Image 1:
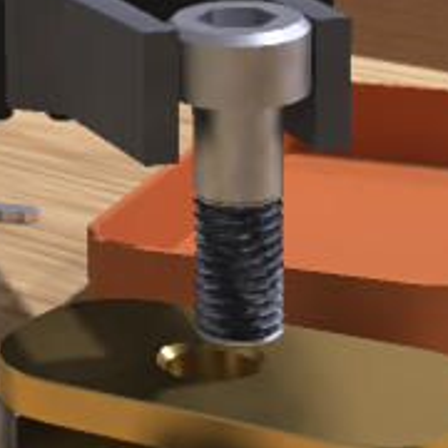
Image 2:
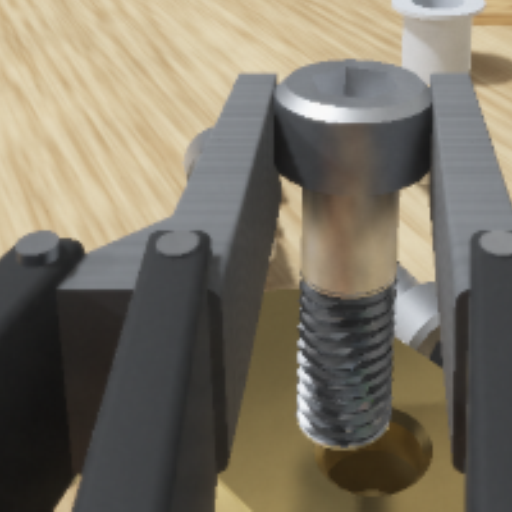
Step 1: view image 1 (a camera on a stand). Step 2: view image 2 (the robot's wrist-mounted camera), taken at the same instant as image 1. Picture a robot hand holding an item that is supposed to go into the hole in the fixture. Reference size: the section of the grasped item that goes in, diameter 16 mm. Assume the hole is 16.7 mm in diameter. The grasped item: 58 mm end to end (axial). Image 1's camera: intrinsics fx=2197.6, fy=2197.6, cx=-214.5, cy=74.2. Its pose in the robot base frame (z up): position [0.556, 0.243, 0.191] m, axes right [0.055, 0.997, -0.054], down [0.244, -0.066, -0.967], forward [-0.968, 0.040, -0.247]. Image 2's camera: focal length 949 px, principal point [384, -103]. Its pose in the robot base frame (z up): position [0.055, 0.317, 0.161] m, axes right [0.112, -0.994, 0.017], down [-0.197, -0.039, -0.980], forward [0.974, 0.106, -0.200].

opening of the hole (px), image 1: [211, 359]
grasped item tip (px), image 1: [239, 330]
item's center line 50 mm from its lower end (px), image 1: [237, 63]
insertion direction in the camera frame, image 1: [0.05, 0.97, 0.25]
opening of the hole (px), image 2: [373, 448]
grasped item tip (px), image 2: [344, 418]
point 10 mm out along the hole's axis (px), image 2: [374, 395]
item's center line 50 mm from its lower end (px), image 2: [353, 132]
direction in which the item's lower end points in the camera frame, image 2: [-0.04, 0.99, 0.16]
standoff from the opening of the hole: 5.2 mm
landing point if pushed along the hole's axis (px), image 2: [343, 445]
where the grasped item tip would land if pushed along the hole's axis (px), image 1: [239, 357]
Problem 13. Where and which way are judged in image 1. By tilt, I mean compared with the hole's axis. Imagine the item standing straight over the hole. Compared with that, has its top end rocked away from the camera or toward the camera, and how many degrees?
Toward the camera, 3 degrees.
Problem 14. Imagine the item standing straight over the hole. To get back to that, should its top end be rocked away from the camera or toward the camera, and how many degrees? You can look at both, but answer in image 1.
Away from the camera, 3 degrees.
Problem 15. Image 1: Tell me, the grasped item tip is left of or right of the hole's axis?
right
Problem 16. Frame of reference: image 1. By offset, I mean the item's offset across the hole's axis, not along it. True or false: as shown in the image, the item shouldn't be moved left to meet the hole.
False
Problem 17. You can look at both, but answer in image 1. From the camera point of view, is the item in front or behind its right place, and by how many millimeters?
Behind, 1.2 mm
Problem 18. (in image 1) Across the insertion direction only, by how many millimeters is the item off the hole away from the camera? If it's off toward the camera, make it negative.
+1.2 mm
